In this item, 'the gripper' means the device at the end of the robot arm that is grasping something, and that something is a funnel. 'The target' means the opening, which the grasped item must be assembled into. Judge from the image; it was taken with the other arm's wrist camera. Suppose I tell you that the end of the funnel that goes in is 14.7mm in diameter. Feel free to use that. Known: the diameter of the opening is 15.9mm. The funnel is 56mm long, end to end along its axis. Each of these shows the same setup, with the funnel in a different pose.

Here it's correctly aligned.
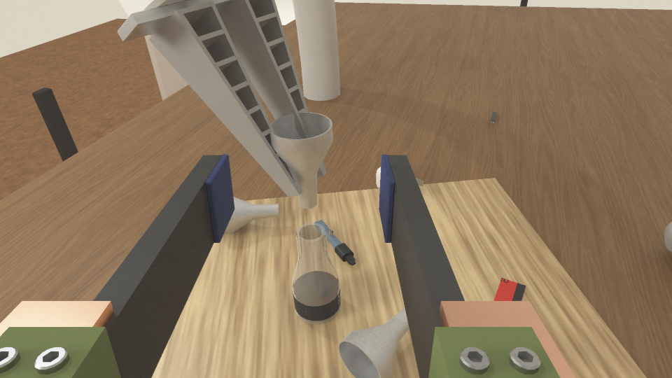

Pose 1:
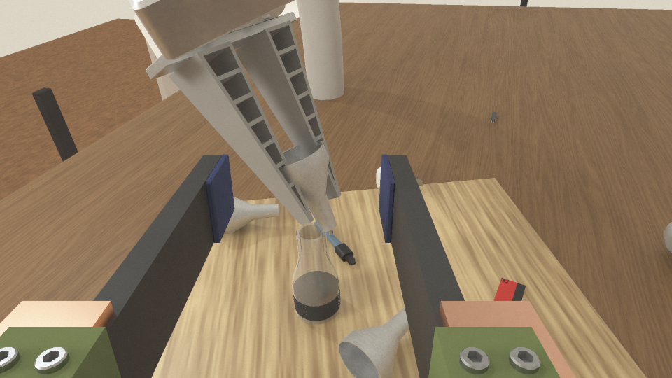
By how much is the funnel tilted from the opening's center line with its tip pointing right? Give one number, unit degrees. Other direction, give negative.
18
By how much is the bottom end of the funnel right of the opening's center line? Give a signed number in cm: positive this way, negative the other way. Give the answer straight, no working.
1.24
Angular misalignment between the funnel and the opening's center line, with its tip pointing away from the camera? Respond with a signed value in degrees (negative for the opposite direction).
-12
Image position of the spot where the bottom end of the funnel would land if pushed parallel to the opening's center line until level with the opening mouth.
(329, 231)

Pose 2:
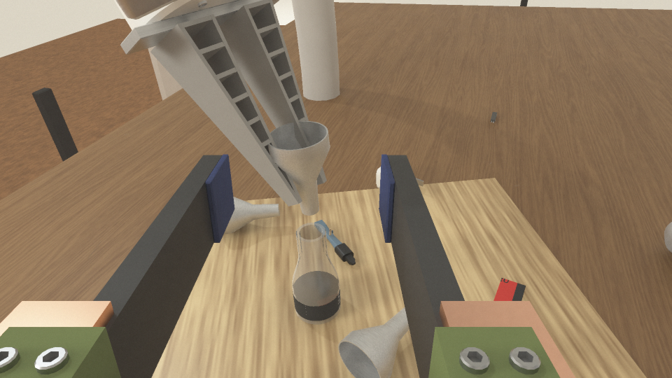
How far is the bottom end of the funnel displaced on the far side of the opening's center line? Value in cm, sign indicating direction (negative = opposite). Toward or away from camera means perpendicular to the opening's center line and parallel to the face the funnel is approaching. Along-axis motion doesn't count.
0.14
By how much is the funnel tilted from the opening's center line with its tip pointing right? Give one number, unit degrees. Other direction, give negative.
4
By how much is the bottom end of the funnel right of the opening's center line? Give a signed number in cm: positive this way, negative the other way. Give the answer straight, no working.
0.11
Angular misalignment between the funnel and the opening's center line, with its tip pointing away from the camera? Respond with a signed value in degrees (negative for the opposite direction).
0
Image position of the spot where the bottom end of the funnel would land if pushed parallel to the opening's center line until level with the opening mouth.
(312, 230)

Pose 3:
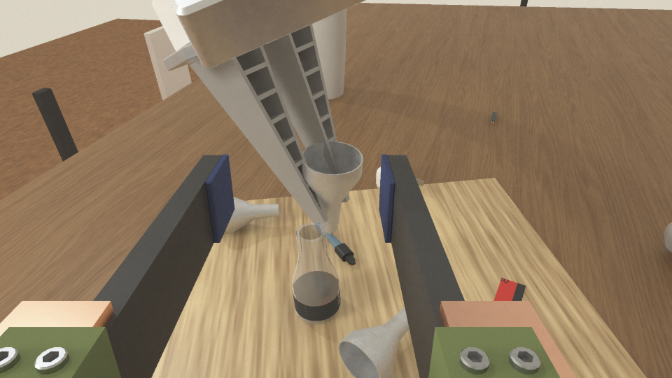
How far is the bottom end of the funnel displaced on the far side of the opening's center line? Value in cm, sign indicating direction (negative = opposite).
-0.30
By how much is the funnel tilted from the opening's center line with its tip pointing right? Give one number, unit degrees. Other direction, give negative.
-4
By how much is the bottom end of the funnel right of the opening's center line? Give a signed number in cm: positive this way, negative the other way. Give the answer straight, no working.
1.27
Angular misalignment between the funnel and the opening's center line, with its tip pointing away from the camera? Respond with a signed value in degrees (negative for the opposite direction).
4
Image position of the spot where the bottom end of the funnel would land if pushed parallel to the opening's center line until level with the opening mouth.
(329, 233)

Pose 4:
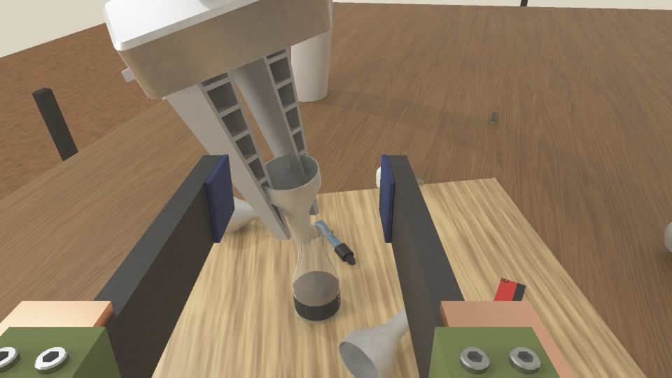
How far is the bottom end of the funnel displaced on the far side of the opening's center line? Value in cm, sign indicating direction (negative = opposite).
-0.69
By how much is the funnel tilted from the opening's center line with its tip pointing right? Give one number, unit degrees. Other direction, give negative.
4
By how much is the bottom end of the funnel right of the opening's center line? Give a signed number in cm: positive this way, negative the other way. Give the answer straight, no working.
-0.57
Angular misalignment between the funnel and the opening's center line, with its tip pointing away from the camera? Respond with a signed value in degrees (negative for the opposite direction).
4
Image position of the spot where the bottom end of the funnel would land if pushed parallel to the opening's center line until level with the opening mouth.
(303, 239)

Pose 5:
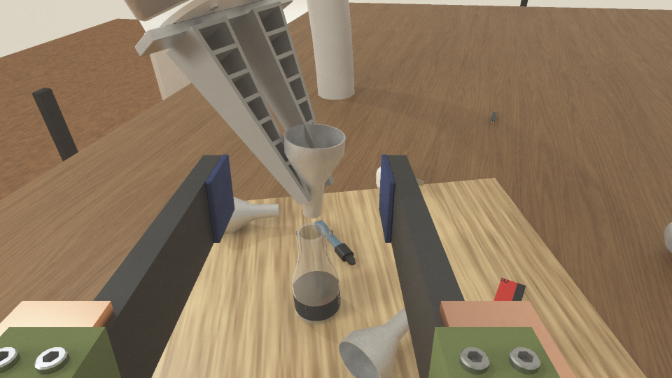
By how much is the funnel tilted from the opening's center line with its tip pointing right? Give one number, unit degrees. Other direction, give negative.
-6
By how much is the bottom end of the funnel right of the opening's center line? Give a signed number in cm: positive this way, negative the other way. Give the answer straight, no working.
0.19
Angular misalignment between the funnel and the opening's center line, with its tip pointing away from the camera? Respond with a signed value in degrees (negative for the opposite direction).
-2
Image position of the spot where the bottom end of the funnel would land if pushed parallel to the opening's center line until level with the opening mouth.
(313, 231)

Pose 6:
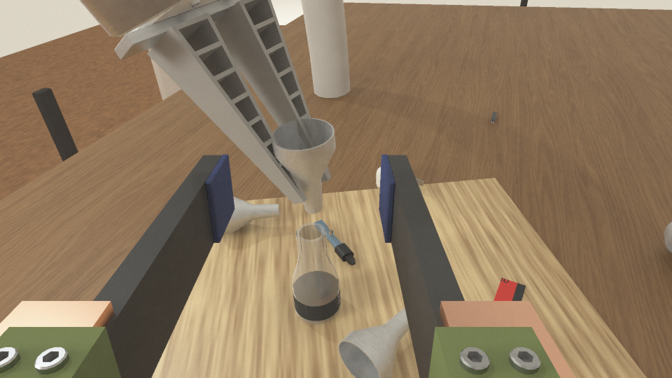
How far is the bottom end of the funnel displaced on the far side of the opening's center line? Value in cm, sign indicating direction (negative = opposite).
-0.13
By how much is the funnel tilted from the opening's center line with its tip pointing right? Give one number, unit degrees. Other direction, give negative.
3
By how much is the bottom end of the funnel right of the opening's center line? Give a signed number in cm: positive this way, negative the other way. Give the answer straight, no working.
0.34
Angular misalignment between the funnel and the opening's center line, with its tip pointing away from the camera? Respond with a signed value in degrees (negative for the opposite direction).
3
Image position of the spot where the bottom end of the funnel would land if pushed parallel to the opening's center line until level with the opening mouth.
(316, 232)

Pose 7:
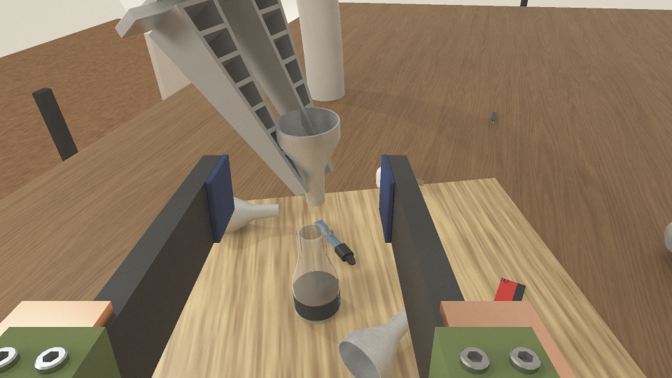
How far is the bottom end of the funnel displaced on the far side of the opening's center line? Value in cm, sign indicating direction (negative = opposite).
-0.55
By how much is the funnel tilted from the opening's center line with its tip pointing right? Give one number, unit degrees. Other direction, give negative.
1
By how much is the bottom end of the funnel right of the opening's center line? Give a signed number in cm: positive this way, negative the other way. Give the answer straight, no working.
0.50
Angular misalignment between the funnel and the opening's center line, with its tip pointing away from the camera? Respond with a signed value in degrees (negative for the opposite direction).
1
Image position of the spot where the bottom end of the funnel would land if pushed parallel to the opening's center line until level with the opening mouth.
(318, 236)
